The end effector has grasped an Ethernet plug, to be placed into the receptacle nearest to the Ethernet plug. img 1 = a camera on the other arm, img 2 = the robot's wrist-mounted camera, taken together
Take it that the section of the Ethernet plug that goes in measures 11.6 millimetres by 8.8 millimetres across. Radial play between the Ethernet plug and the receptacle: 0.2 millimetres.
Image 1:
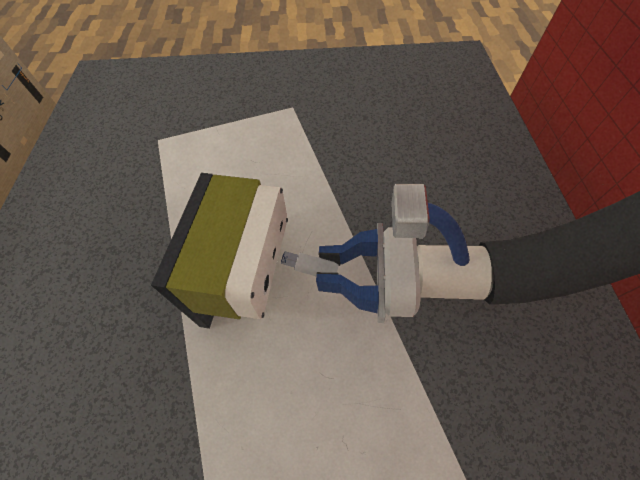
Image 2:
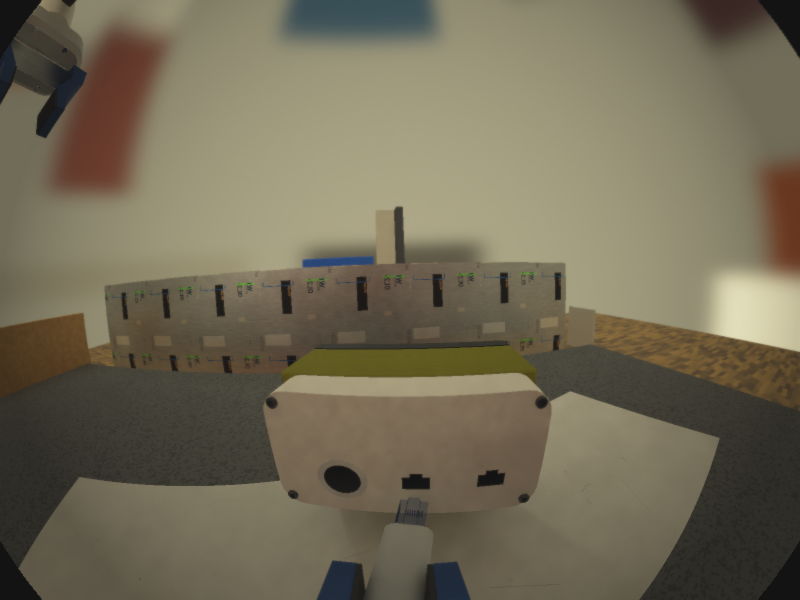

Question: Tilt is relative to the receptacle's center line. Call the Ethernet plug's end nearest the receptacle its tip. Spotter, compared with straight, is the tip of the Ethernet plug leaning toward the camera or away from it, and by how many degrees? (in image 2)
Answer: Toward the camera, 6°
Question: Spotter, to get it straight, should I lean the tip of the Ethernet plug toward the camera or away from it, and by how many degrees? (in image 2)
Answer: Away from the camera, 6°
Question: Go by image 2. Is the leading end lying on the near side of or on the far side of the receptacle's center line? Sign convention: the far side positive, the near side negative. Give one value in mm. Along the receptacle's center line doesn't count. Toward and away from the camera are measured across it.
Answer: 5.8
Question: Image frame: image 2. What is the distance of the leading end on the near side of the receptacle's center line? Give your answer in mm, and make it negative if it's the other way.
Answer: -5.8
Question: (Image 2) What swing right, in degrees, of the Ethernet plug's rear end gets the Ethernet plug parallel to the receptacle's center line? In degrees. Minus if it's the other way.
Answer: 6
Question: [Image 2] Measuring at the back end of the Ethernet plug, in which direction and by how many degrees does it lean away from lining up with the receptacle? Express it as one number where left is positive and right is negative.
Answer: +6°
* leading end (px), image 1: [282, 257]
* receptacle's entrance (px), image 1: [274, 253]
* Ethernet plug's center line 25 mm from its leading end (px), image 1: [306, 264]
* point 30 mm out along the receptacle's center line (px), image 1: [304, 257]
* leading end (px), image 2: [414, 504]
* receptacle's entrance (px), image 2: [416, 483]
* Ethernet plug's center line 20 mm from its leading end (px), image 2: [406, 542]
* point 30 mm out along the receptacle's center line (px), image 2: [413, 535]
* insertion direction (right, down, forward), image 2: [0.08, -0.09, 0.99]
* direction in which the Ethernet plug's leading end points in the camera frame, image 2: [0.17, -0.19, 0.97]
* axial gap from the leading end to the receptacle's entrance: 8.0 mm
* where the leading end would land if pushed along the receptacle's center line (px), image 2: [415, 492]
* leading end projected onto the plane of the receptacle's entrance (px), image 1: [275, 256]
